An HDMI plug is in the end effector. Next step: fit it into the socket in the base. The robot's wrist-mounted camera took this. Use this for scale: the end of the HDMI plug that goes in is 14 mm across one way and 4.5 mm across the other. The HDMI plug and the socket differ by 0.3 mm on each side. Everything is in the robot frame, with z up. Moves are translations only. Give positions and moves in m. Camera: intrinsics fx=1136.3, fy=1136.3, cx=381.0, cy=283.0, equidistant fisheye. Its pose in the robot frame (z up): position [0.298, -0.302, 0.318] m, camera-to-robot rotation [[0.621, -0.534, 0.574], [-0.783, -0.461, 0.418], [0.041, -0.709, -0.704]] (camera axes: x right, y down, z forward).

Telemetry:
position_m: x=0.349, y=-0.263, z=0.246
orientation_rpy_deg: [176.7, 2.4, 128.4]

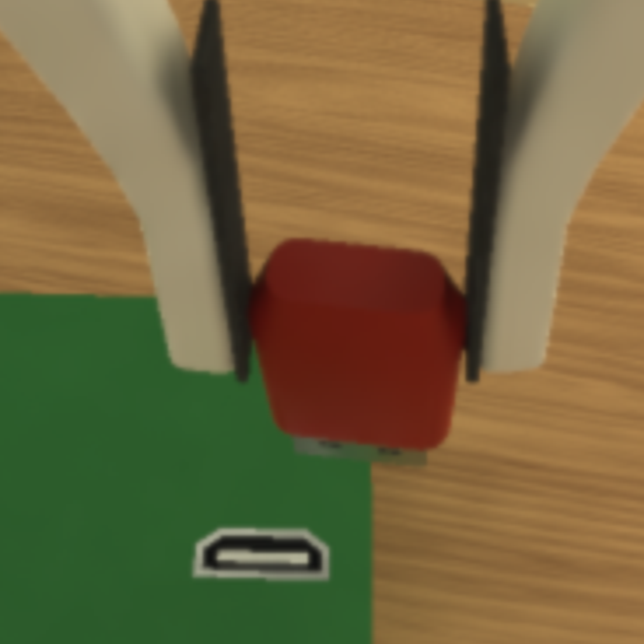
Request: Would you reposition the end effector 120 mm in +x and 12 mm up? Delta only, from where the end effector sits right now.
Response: x=0.120, y=0.000, z=0.012

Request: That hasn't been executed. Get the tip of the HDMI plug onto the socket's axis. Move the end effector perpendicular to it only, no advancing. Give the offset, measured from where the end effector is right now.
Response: x=-0.008, y=0.009, z=0.000
